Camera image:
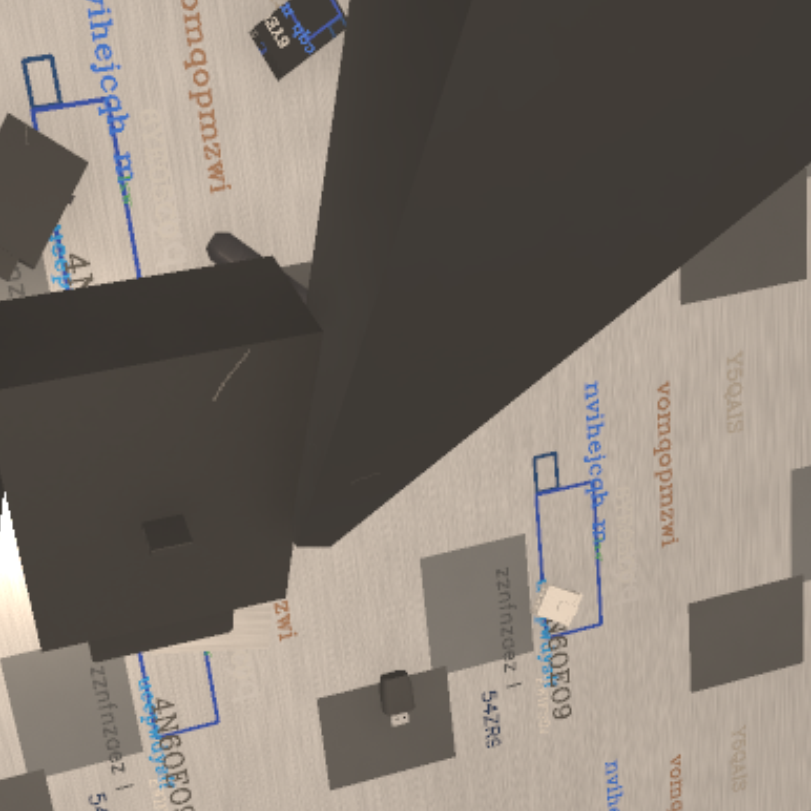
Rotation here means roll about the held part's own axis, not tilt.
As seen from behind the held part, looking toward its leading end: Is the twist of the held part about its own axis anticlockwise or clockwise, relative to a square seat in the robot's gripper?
anticlockwise
